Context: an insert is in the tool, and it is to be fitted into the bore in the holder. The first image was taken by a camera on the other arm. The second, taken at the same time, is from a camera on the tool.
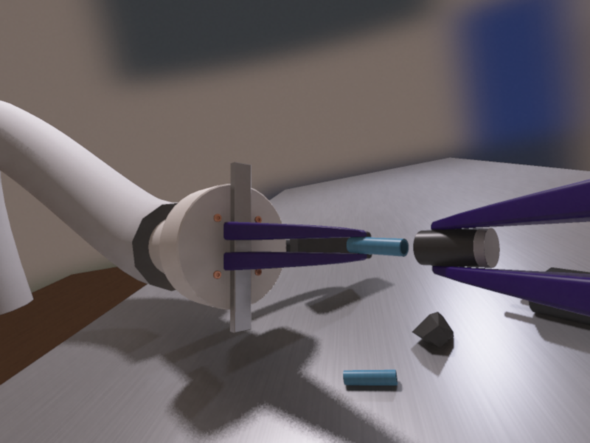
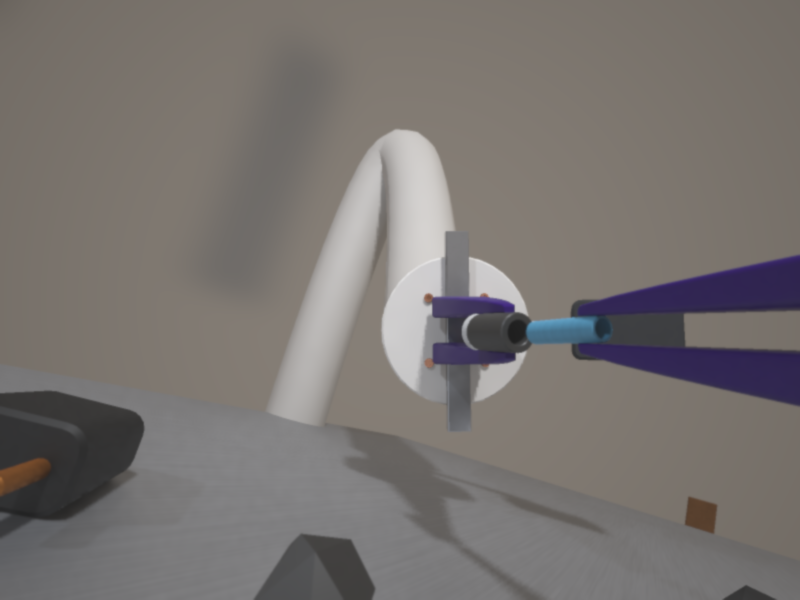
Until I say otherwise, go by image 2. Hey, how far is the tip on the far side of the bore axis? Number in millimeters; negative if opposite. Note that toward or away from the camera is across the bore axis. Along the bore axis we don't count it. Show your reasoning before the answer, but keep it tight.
Image 2: tip at (536, 332), bore at (518, 332)
Image 1: tip at (404, 247), bore at (421, 247)
Let g be the gap along the axis, d the offset away from image 2's camera, and s the offset downward in image 2
s ≈ -0.1 mm
In image 2 it looks 5.0 mm out along the axis: 0.59 g + 0.81 d = 5.0
In image 1 it looks 6.3 mm out along the axis: 0.87 g + 0.49 d - 0.01 s = 6.3
Solving: g = 6.4 mm, d = 1.5 mm
=> 1.5

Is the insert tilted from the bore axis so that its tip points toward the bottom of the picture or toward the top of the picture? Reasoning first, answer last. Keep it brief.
Tip at (536, 332)
20 mm back along its center line: (586, 329)
If it were straight, that would be at (585, 333)
The difference has a component of 3.8 px toward the top of the picture
At about 3.88 px/mm, that's 3.8 / 3.88 = 1.0 mm
Its rear end leans asin(1.0 / 20) = 3° that way, so its tip points toward the bottom of the picture
=> down

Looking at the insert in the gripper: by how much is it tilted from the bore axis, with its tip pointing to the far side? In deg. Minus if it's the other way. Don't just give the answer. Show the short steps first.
Tip at (536, 332)
20 mm back along its center line: (586, 329)
If it were straight, that would be at (585, 333)
The difference has a component of 0.9 px to the far side
At about 3.02 px/mm, that's 0.9 / 3.02 = 0.3 mm
Its rear end leans asin(0.3 / 20) = 1° that way, so its tip points to the near side
=> -1

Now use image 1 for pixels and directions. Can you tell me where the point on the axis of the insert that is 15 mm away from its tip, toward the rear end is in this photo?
(371, 245)

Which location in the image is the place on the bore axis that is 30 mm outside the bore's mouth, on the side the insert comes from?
(357, 247)

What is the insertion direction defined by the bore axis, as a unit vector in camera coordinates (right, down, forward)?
[0.65, -0.06, -0.76]

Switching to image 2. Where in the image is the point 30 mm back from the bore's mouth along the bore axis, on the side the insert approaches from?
(591, 333)

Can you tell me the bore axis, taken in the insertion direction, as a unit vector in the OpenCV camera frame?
[-0.38, 0.05, 0.92]

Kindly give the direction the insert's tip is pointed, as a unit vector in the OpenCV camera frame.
[-0.39, 0.10, 0.91]

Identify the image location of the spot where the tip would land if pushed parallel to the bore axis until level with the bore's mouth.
(522, 332)

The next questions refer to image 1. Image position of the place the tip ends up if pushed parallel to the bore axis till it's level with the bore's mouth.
(419, 247)
